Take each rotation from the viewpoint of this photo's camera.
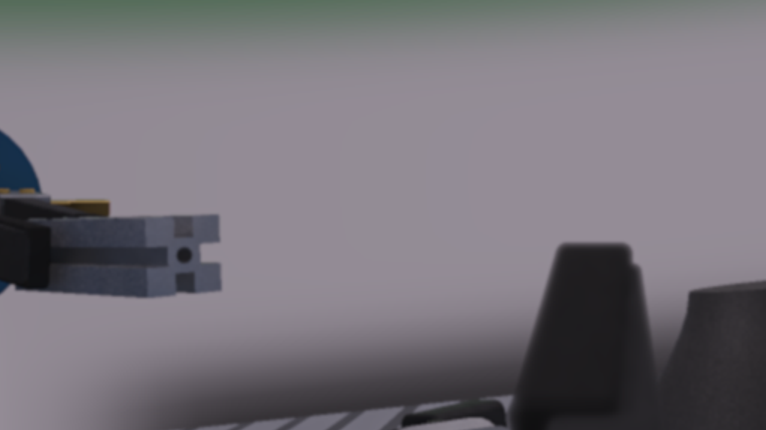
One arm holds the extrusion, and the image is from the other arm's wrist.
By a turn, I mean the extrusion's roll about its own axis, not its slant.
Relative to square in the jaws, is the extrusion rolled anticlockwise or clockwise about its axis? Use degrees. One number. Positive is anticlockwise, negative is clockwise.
1
